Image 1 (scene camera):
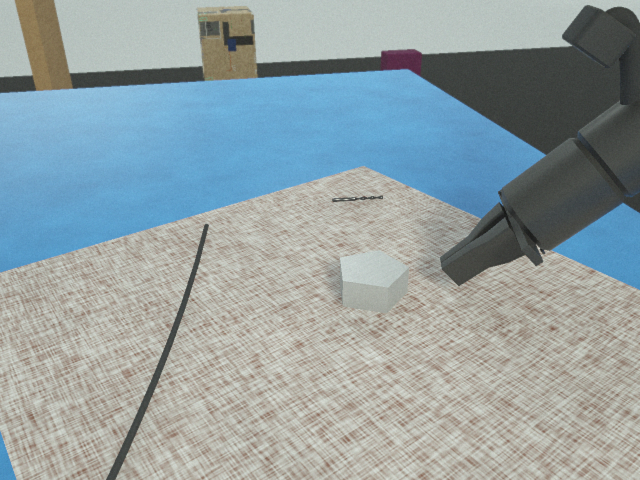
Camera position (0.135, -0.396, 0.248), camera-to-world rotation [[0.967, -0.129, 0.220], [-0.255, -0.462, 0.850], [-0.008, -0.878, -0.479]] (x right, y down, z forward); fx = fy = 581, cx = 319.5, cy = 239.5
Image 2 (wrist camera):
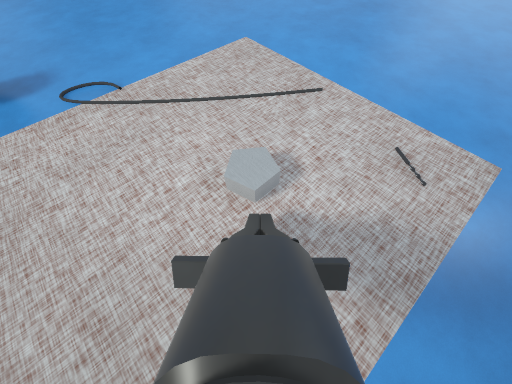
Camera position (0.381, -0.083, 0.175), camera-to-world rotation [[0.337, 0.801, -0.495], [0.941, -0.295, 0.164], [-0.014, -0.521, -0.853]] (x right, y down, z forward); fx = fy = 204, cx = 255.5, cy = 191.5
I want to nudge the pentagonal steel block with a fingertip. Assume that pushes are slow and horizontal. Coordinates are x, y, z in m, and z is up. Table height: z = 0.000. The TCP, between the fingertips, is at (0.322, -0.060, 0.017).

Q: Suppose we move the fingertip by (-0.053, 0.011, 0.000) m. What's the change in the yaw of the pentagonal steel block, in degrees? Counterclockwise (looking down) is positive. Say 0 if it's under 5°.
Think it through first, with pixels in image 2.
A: The push goes from (260, 225) to (251, 172).
In image 2, it goes mostly up.
The center of mass is at (251, 172).
The push's line passes through the center of mass.
Pushing up, through the center of mass, slides it with almost no turn.
Answer: 0
